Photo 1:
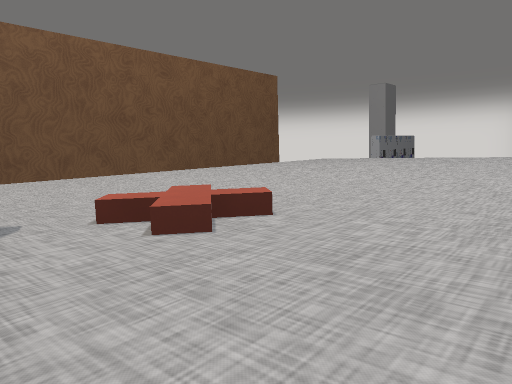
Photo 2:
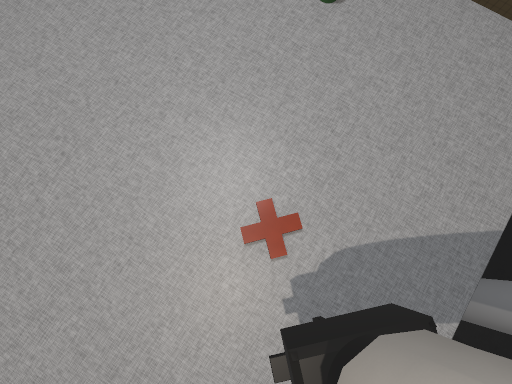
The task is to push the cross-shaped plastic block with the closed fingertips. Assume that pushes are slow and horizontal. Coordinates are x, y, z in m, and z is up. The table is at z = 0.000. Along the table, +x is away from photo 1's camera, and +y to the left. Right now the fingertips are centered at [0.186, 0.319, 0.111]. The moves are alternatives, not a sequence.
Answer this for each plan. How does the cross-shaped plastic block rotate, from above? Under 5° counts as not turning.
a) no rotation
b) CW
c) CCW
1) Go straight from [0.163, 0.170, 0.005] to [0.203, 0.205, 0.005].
b
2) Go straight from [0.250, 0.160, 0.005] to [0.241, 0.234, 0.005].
c
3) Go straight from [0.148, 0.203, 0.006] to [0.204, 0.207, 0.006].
a
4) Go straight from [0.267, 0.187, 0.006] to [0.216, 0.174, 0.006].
b
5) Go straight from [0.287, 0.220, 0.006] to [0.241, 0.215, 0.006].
a
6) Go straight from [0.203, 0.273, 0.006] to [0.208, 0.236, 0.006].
a
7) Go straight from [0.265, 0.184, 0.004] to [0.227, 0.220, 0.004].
c
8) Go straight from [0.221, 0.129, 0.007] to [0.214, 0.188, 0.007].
a
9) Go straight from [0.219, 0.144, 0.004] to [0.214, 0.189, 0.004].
a
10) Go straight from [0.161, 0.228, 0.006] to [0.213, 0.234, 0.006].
b
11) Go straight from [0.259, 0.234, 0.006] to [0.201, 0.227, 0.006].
c
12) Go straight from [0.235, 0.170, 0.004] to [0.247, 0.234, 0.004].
c
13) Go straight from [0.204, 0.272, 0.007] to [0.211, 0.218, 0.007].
a
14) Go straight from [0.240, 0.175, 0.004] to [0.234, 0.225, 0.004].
c
